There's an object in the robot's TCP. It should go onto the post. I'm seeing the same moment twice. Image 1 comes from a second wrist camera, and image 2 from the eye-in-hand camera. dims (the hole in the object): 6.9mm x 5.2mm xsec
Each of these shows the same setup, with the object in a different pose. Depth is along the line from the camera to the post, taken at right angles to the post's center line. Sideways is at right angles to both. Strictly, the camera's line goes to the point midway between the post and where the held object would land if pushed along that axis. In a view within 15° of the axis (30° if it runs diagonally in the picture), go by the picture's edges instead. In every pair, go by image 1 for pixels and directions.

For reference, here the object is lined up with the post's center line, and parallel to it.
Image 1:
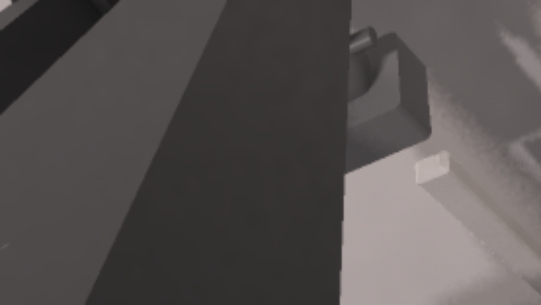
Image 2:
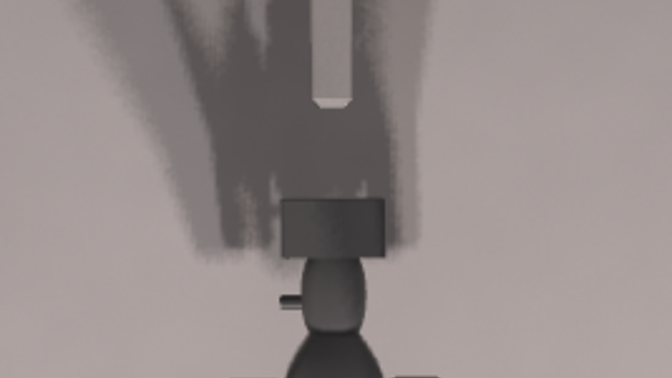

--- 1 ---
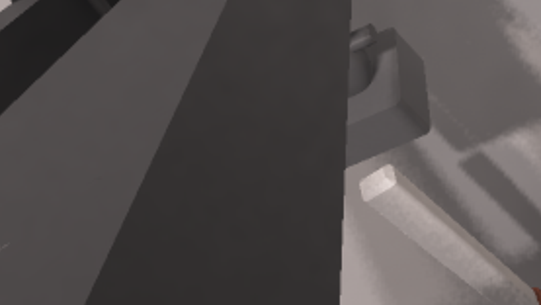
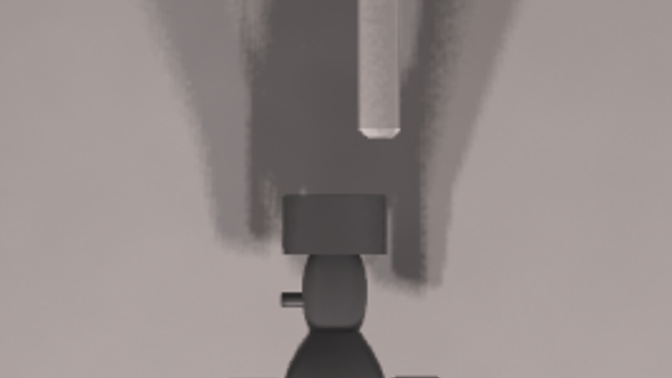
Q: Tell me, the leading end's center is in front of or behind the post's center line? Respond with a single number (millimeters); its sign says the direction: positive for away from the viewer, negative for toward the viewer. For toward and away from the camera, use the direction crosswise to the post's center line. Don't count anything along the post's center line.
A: -0.8

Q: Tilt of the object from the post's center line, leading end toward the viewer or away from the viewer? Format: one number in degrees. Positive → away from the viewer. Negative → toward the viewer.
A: +1

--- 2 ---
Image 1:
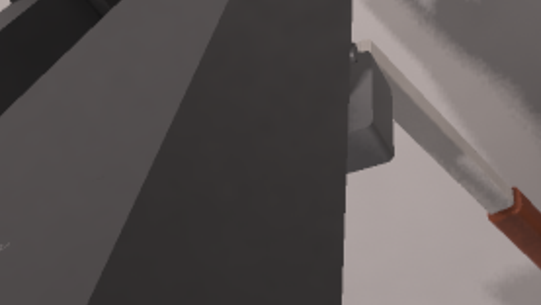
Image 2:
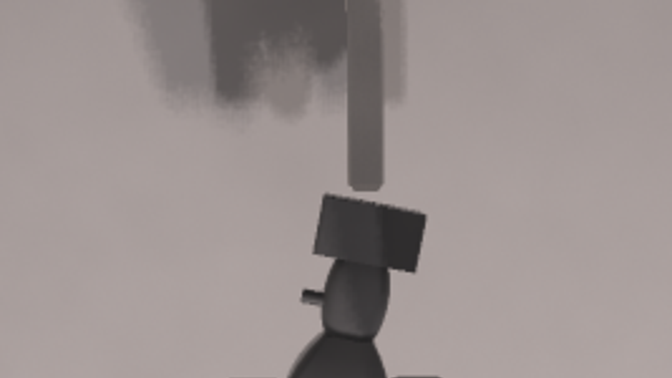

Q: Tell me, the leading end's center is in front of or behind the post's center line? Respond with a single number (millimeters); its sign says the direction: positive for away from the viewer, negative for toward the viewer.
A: -17.1

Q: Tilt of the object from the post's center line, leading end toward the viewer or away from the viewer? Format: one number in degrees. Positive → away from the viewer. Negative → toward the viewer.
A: +5

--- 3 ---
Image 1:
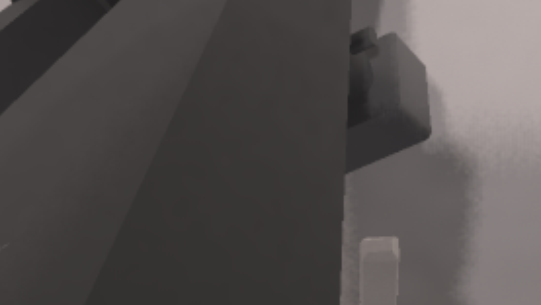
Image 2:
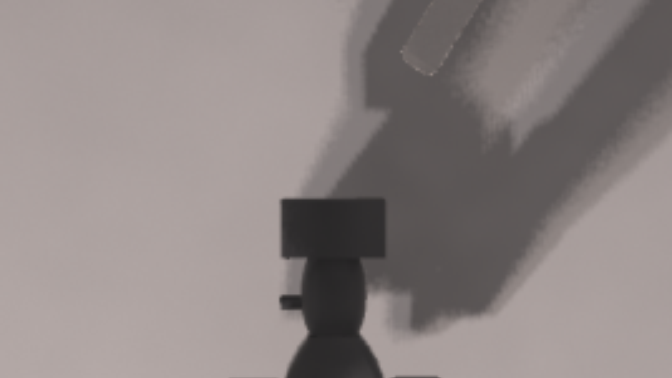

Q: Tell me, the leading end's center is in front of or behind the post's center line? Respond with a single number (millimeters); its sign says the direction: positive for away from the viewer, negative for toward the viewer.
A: +7.8

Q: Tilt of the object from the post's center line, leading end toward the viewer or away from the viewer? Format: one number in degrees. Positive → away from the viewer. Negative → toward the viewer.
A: +3

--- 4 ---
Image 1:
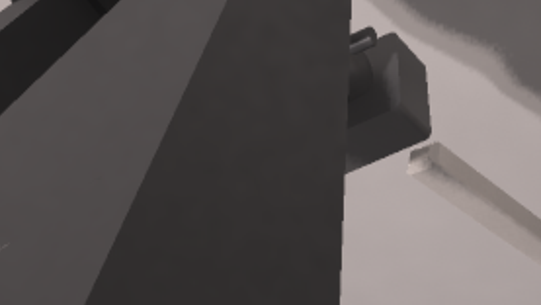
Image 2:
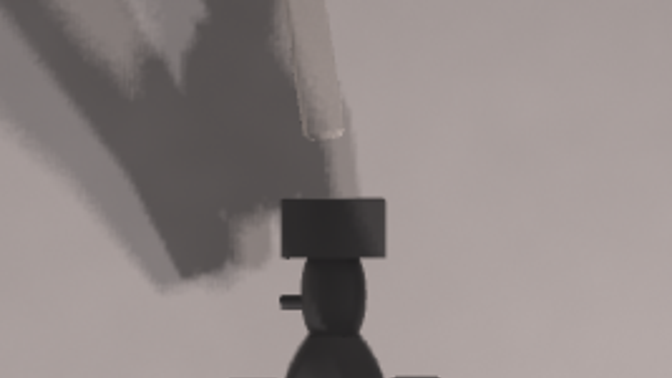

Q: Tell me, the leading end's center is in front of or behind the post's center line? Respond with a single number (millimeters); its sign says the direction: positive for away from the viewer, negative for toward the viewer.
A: +1.0

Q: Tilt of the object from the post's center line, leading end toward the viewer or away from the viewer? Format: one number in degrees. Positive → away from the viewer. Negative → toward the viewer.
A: +7

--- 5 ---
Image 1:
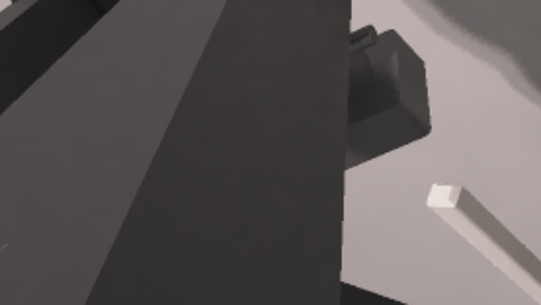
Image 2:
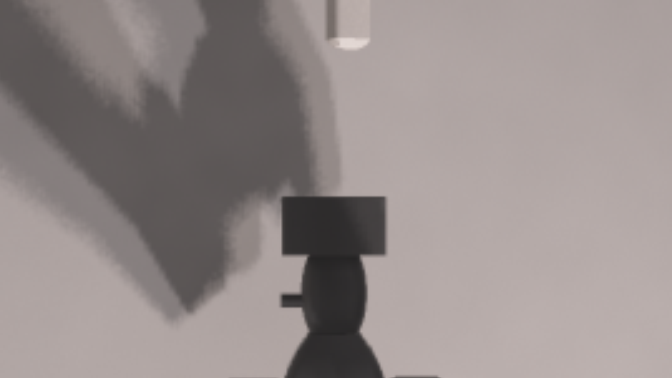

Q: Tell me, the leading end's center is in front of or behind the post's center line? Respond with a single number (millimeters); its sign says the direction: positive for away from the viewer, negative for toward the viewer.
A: -0.9

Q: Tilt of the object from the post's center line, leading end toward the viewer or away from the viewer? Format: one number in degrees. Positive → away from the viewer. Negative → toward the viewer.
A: +1
